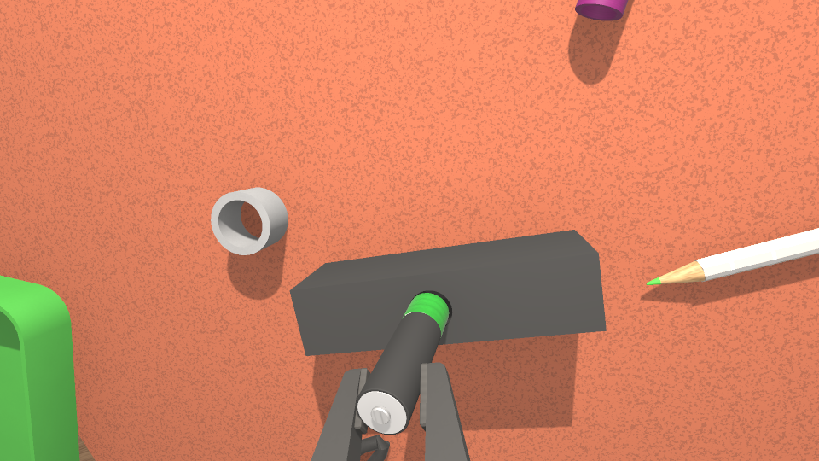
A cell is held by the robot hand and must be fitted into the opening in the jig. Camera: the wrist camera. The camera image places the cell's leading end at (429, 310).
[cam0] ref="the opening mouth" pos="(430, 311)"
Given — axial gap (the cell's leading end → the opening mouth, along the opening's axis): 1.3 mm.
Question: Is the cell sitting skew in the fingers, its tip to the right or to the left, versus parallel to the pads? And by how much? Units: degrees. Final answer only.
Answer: 8° right
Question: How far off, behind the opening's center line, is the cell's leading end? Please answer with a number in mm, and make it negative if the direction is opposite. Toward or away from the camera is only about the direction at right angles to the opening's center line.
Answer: -0.8
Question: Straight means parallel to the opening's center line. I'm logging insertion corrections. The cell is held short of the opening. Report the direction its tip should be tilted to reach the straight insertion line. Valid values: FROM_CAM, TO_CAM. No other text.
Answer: FROM_CAM
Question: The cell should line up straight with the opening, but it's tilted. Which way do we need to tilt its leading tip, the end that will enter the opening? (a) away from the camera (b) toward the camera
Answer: a
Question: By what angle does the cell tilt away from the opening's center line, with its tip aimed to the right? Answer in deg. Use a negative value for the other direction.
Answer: 4
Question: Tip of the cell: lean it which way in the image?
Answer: Left
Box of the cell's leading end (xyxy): [410, 292, 449, 327]
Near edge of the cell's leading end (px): (434, 293)
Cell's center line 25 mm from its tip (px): (409, 352)
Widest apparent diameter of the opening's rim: 44 px
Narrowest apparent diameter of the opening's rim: 40 px
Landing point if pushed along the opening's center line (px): (430, 308)
